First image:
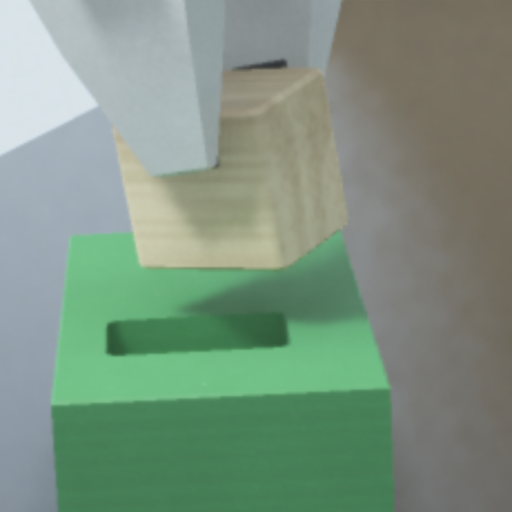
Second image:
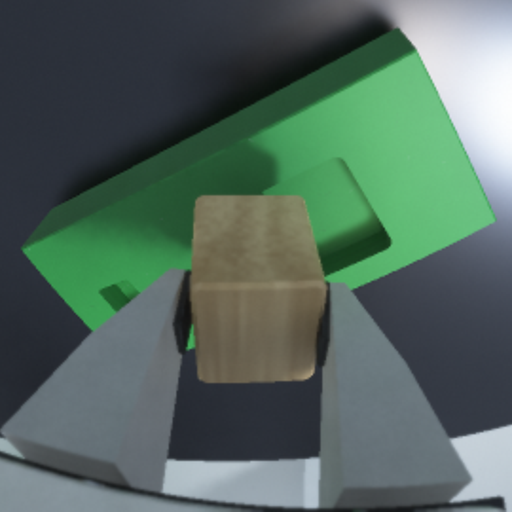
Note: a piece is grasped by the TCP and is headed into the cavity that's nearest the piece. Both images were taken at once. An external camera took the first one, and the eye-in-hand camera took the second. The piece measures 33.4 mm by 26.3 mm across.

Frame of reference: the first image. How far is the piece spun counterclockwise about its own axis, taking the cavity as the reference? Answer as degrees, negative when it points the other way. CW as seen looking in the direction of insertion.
-33.1

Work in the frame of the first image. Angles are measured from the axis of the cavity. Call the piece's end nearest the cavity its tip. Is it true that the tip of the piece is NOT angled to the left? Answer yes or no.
yes

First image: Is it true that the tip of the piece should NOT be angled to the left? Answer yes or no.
no

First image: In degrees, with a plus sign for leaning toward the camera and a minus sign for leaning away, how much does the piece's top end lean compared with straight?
+5.3°

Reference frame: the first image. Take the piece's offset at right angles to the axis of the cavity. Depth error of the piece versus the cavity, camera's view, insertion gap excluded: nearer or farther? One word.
farther

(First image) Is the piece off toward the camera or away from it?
away

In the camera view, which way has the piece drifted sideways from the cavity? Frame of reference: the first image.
To the right
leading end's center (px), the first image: (244, 246)
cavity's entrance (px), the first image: (196, 333)
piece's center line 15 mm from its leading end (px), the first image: (230, 172)
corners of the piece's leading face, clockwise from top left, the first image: (142, 269), (208, 224), (347, 224), (284, 271)
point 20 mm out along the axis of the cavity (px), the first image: (191, 229)
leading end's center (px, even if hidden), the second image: (248, 246)
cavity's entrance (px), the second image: (325, 223)
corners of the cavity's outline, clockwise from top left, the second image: (250, 196), (340, 153), (395, 245), (311, 282)
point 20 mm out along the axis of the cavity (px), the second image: (327, 267)
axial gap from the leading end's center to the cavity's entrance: 1.2 cm
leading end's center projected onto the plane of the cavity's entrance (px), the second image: (253, 220)
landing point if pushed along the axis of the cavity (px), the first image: (247, 309)

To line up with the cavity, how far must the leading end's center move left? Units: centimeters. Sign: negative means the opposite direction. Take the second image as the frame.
-2.0

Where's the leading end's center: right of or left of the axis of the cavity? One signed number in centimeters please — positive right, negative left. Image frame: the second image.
-2.0
